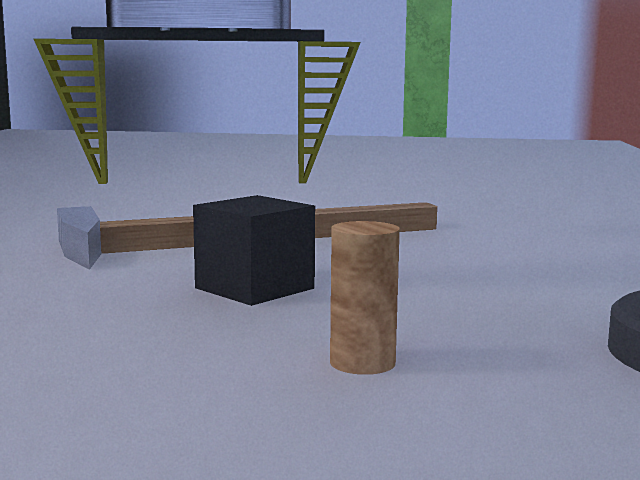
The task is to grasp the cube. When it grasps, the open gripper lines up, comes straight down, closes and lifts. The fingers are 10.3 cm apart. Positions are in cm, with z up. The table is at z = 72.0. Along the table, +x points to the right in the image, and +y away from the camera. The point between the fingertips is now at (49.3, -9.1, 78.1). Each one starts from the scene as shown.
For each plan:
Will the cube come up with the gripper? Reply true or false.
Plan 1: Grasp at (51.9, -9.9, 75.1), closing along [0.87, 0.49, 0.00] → true
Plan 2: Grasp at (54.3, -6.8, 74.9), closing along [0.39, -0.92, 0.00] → false
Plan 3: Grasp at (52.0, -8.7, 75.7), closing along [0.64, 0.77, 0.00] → true
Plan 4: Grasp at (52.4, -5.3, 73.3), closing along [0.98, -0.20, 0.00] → false
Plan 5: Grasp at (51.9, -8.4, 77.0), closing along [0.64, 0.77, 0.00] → false
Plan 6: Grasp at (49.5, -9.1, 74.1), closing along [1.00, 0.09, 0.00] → false
